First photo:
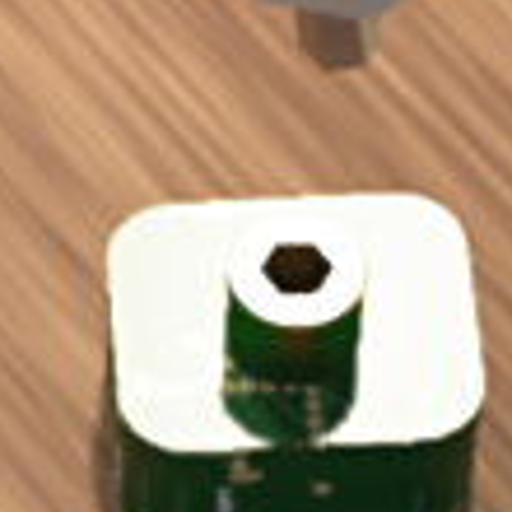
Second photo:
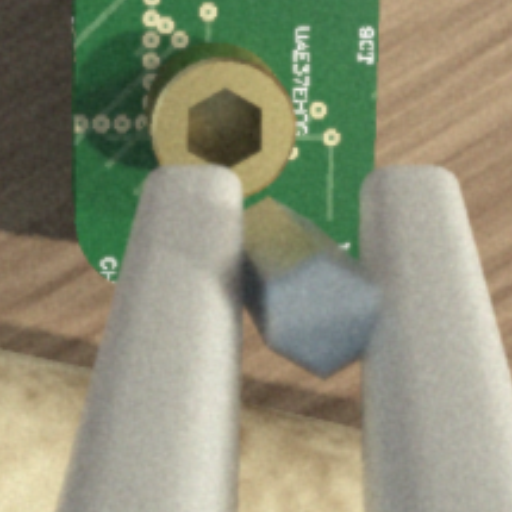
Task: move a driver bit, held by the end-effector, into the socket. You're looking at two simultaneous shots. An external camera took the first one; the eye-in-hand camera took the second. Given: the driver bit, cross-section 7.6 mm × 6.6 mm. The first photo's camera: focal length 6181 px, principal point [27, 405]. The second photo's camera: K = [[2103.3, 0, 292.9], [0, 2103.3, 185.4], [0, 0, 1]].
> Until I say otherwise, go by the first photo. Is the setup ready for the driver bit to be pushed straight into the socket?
Not yet. Swing the driver bit's tail end 7 deg right and 3 deg farther from the camera, pivoting on its leading end. Move the driver bit 2.9 mm left and 0.6 mm closer to the camera. Then push it straight in.
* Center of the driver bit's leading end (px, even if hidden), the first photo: [341, 43]
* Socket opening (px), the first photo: [296, 268]
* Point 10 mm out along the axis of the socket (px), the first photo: [300, 205]
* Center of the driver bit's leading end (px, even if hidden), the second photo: [267, 246]
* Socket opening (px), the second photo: [224, 129]
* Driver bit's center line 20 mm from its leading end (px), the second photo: [293, 277]
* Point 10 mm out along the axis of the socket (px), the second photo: [235, 150]
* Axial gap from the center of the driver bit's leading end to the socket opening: 33.9 mm
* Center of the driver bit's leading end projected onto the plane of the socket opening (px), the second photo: [226, 161]
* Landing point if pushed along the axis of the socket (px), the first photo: [327, 264]
